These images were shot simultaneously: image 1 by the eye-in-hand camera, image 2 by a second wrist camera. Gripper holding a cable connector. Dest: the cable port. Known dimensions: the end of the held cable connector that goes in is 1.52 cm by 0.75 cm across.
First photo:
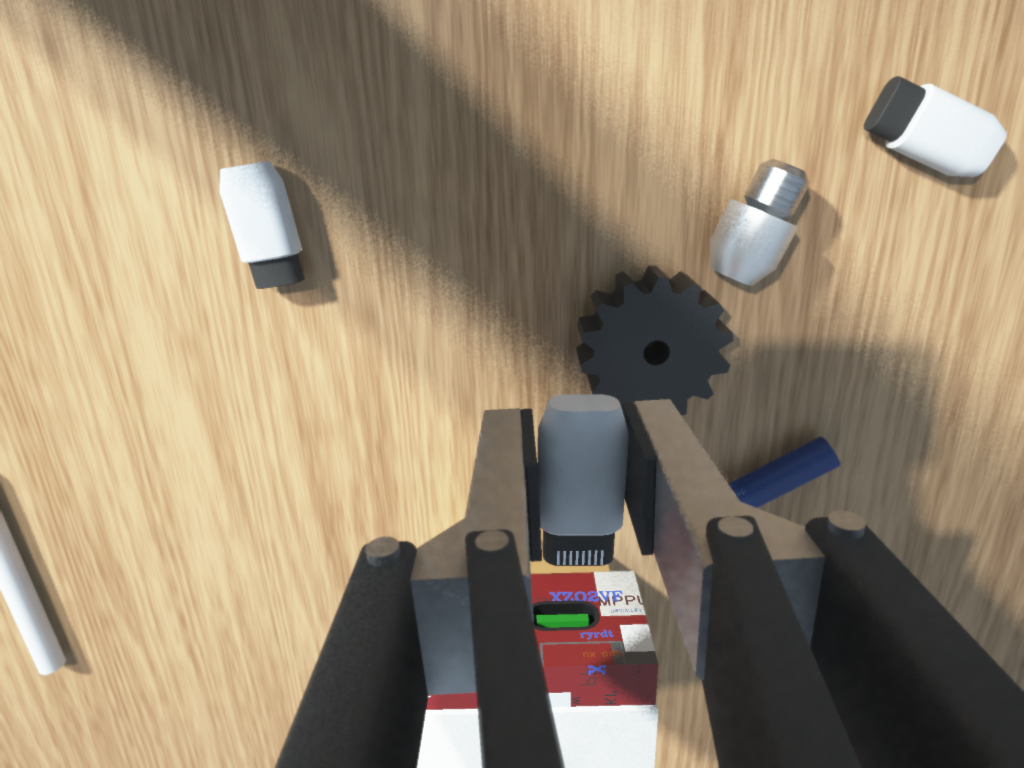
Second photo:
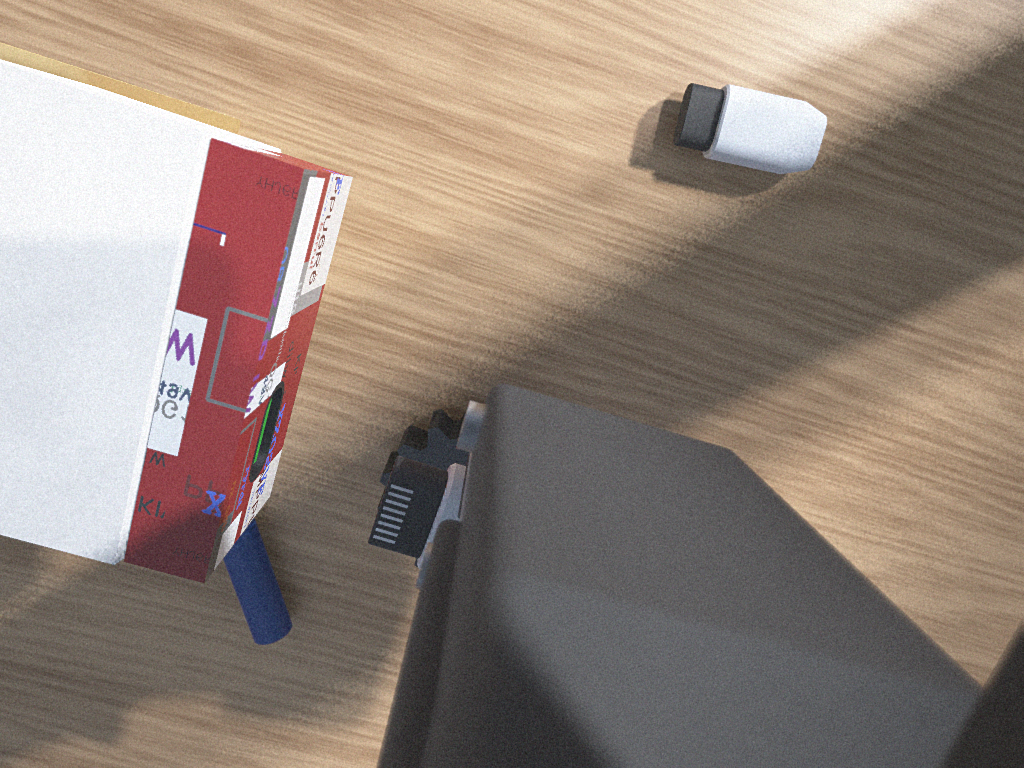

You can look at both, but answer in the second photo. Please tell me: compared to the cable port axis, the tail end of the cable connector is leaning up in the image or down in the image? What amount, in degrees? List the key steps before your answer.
Tip at (382, 499)
10 mm back along its center line: (441, 517)
If it were straight, that would be at (442, 516)
The difference has a component of 1.1 px down in the image
At about 6.31 px/mm, that's 1.1 / 6.31 = 0.2 mm
Its tail end leans asin(0.2 / 10) = 1° that way, so its tip points up in the image
=> Down, 1°
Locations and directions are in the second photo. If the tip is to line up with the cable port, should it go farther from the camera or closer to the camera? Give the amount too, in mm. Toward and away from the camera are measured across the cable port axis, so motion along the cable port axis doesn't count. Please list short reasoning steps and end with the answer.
The second photo: tip at (382, 499), cable port at (267, 431)
The first photo: tip at (577, 556), cable port at (562, 615)
Let g be the gap along the axis, d the offset away from the second photo's camera, and s the offset downward in the second photo
s ≈ 5.2 mm
In the second photo it looks 20.0 mm out along the axis: 0.98 g + 0.2 d = 20.0
In the first photo it looks 12.1 mm out along the axis: 0.75 g + 0.62 d - 0.24 s = 12.1
Solving: g = 21.3 mm, d = -4.2 mm
=> Farther, 4.2 mm
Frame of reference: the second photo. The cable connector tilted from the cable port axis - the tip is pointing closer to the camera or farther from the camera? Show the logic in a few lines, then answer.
If it were straight, the cable connector would be seen about 89° from end-on
It's seen about 91° from end-on
Its tail end leans 91 - 89 = 2° farther from the camera, so its tip points closer to the camera
=> Closer
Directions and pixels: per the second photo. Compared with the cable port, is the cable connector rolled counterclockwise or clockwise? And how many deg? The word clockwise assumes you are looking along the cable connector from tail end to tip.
Counterclockwise, 1°
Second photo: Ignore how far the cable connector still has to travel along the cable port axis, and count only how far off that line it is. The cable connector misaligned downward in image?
Yes
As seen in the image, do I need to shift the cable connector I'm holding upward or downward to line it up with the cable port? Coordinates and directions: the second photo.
upward
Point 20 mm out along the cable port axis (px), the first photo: (562, 544)
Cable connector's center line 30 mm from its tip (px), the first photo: (583, 429)
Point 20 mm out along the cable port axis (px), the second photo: (385, 466)
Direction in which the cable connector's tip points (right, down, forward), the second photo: [-0.94, -0.32, -0.14]
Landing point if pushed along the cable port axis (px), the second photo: (250, 461)
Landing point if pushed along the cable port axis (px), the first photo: (577, 633)
